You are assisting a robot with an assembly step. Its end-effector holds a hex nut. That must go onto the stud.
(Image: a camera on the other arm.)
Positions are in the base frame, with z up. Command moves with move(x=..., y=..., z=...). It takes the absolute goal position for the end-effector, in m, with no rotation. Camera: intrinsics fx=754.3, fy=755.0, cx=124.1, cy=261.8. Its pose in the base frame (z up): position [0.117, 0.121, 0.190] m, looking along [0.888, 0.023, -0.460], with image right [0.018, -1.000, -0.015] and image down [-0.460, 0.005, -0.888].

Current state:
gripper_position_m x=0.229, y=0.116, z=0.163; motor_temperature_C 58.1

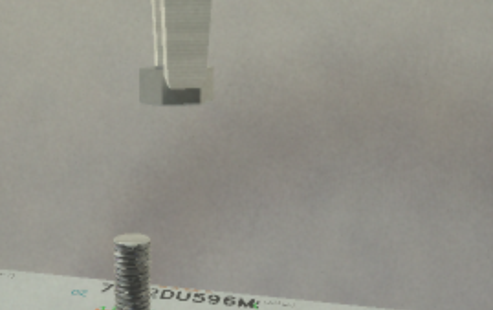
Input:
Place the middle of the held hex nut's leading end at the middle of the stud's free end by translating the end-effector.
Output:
move(x=0.224, y=0.123, z=0.143)
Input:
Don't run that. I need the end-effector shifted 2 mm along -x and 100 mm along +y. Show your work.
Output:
Now at x=0.229, y=0.116, z=0.163
Move by x=-0.002, y=0.100, z=0.000
x: 0.229 - 0.002 = 0.227
y: 0.116 + 0.100 = 0.216
z: 0.163 + 0.000 = 0.163
So: move(x=0.227, y=0.216, z=0.163)
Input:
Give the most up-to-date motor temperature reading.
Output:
58.1 C
